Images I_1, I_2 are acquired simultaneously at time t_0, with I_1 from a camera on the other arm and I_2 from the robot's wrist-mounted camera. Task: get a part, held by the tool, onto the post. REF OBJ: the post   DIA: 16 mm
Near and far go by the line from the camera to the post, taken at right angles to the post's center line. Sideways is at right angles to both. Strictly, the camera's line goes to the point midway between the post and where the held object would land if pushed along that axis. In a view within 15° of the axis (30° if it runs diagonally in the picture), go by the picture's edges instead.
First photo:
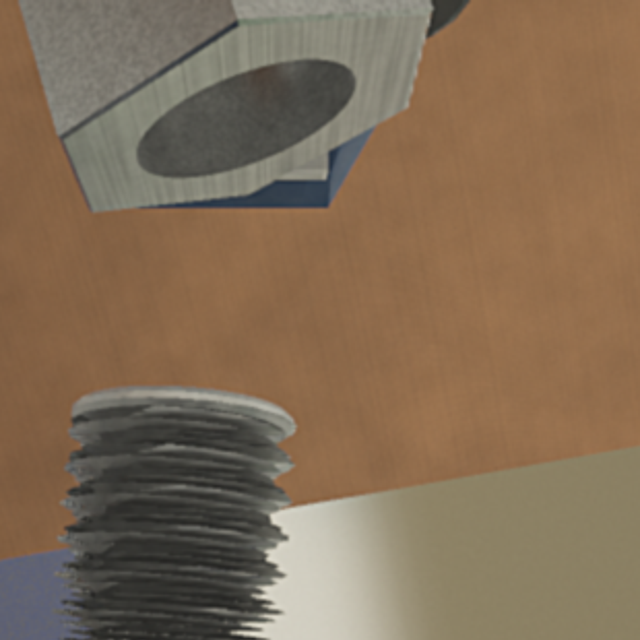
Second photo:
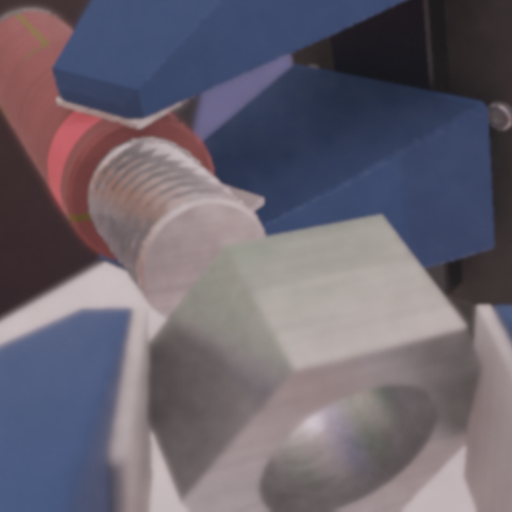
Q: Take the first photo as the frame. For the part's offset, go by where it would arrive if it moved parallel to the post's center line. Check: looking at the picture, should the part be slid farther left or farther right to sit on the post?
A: Farther left
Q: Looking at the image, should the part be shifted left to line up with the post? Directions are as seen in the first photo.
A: Yes
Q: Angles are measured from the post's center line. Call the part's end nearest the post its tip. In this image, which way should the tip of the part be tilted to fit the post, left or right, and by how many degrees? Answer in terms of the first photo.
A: Left, 20 degrees
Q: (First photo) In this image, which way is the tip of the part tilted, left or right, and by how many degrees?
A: Right, 20 degrees
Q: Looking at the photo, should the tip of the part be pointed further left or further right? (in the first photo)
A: It should be pointed further left.
